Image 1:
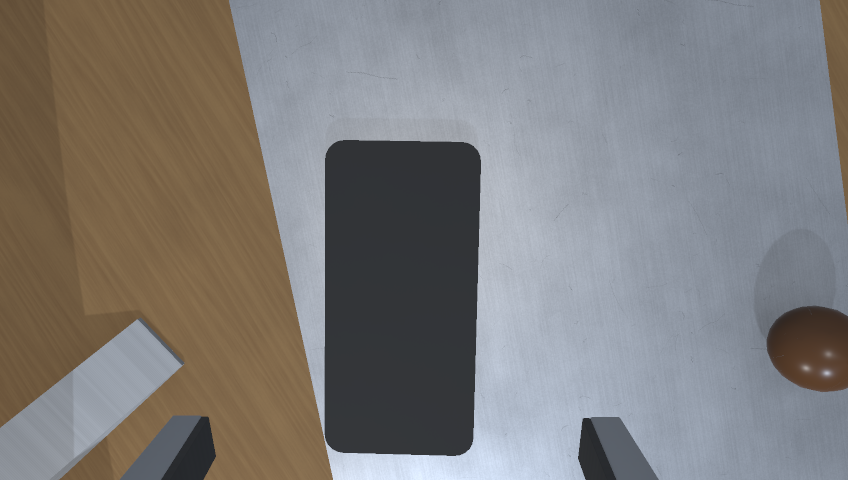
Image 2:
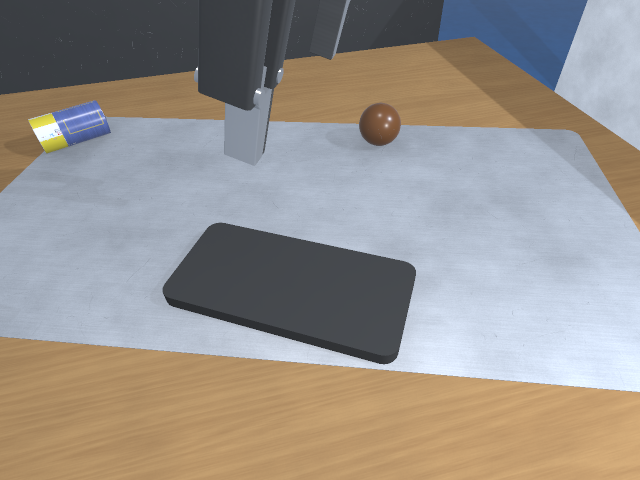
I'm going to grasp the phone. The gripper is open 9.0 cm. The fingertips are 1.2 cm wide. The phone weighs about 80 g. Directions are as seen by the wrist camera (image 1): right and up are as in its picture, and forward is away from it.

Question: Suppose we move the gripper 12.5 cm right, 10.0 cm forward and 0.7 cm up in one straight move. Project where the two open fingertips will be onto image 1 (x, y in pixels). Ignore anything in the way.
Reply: [588, 334] and [795, 334]

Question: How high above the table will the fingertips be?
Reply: 2.8 cm

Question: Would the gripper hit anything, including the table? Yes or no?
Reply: Yes

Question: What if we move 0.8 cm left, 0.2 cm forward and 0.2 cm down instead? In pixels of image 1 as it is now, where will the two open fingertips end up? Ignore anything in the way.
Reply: [185, 440] and [546, 441]

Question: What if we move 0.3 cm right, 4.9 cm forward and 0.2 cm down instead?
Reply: [280, 388] and [545, 389]
